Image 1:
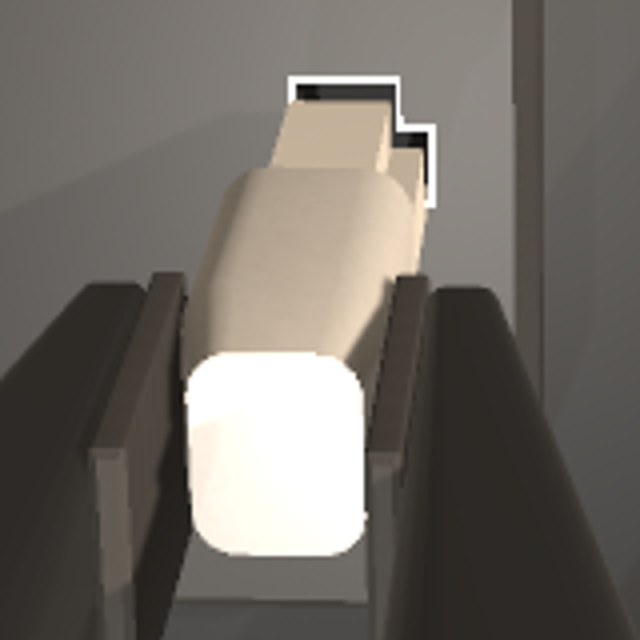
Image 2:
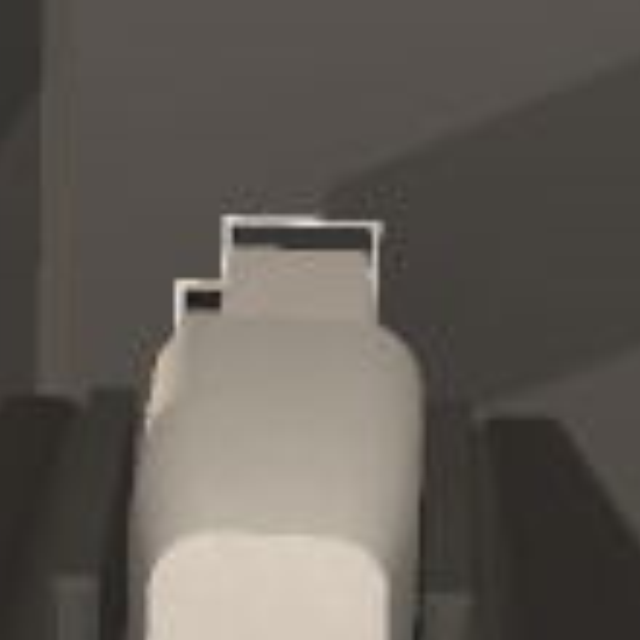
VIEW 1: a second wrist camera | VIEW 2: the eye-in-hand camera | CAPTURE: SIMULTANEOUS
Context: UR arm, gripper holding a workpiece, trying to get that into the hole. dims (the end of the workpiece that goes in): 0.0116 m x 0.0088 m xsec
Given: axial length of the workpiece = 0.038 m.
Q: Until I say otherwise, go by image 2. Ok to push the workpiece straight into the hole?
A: Yes. It's lined up and straight, so slide it straight in.
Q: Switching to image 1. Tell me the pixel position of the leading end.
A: (342, 181)
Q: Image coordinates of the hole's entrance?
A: (346, 164)
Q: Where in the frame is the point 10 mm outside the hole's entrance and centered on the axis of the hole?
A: (331, 224)
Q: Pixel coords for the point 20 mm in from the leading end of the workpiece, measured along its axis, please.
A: (310, 313)
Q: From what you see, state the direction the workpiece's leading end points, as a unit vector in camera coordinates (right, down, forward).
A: [0.07, -0.31, 0.95]
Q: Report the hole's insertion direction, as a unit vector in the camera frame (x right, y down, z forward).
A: [0.07, -0.31, 0.95]
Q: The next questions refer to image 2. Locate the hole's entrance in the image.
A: (296, 342)
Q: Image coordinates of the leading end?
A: (294, 363)
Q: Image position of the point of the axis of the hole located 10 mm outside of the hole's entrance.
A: (289, 412)
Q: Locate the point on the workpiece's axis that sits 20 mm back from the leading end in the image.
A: (280, 515)
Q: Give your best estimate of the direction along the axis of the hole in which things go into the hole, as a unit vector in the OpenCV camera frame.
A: [0.13, -0.40, 0.91]
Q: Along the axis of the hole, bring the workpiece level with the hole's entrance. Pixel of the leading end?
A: (296, 342)
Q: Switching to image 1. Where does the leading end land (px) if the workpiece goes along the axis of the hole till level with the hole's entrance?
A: (346, 163)
